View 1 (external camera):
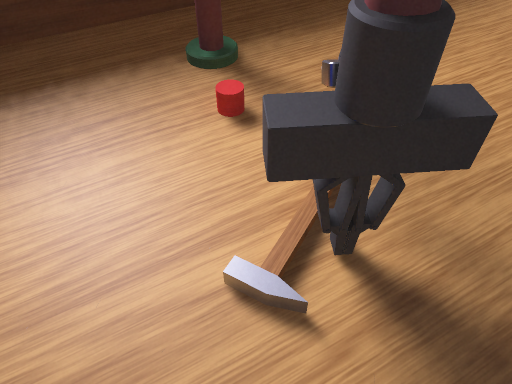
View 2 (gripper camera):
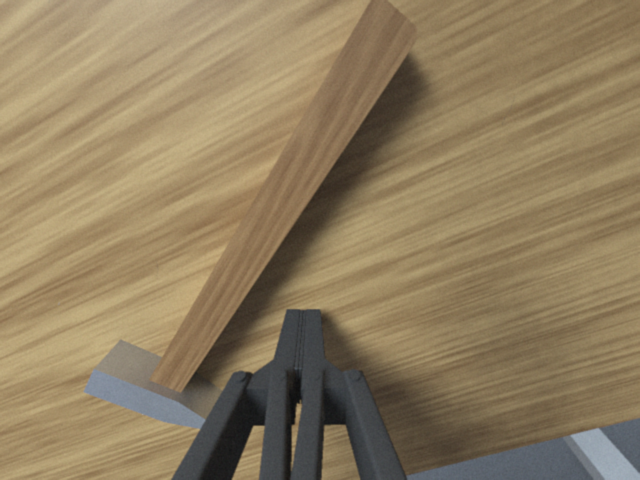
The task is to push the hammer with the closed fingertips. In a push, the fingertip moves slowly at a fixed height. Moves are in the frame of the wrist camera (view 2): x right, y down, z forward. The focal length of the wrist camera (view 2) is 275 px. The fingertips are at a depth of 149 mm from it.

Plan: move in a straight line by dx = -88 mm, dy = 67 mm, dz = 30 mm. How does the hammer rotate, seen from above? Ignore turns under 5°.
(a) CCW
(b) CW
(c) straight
b
